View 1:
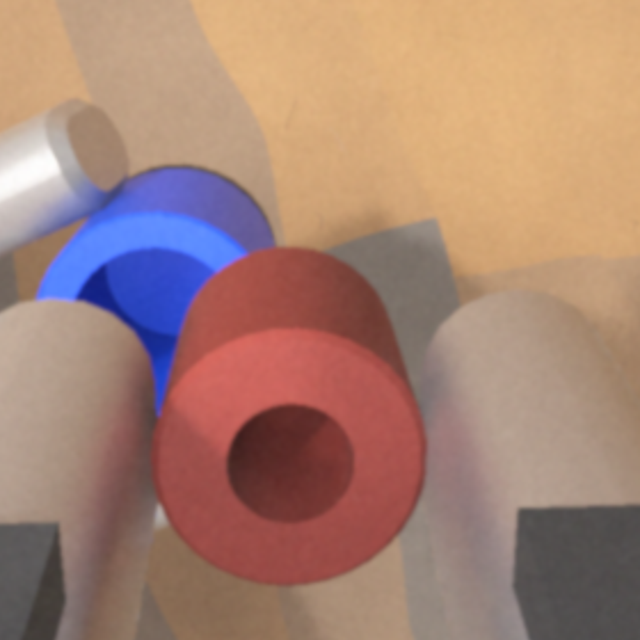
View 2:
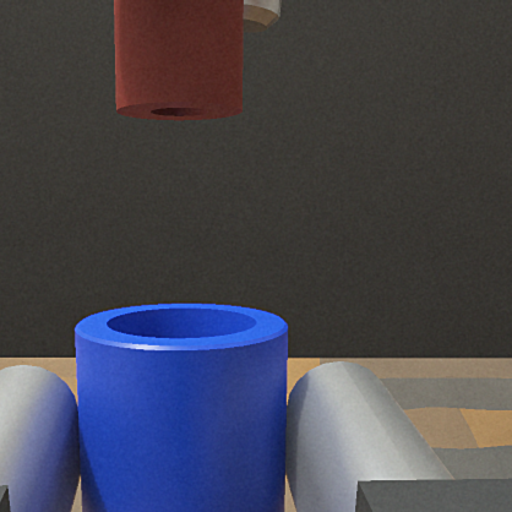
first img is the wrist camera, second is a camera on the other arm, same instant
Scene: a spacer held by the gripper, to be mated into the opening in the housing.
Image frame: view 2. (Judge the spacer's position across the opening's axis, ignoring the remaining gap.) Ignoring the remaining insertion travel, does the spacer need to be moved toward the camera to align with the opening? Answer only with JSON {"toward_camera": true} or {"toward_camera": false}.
{"toward_camera": true}
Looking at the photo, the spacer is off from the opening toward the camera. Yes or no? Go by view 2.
No
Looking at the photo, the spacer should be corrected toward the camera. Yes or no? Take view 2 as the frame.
Yes
